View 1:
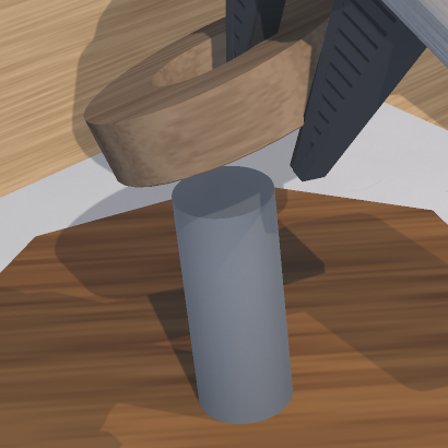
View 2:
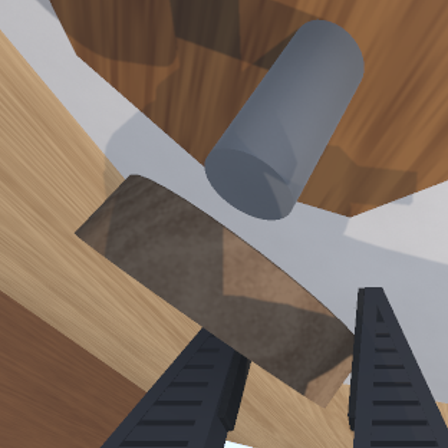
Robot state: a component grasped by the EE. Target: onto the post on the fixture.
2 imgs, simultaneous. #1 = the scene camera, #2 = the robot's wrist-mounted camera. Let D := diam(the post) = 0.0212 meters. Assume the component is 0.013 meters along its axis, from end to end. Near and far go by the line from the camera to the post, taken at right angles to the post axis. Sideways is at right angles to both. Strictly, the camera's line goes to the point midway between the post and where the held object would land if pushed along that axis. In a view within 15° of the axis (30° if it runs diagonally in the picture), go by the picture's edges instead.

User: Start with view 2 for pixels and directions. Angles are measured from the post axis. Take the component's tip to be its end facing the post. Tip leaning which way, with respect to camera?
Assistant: Toward the camera.
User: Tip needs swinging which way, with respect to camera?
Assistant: Away from the camera.
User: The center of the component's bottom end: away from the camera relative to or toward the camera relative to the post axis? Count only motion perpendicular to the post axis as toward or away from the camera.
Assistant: Toward
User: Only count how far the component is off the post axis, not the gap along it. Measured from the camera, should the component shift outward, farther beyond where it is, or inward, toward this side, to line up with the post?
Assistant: Outward
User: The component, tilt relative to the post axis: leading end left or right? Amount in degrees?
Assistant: 9° right
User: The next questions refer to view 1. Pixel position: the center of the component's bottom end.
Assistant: [243, 115]
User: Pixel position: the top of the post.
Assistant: [223, 191]
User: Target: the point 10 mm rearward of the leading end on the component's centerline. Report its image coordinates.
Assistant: [220, 68]
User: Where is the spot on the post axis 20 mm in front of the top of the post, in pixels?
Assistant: [213, 105]
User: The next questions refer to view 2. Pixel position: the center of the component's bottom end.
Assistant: [254, 274]
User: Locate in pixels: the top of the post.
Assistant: [249, 187]
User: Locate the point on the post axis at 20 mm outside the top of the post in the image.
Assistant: [208, 253]
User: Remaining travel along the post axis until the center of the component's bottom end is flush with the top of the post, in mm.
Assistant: 22.6 mm
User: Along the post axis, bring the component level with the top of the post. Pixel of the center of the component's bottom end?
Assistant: [297, 195]
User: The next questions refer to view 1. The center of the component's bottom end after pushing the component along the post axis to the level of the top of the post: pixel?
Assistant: [253, 215]
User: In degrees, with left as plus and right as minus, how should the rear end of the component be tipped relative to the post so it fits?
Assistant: -20°
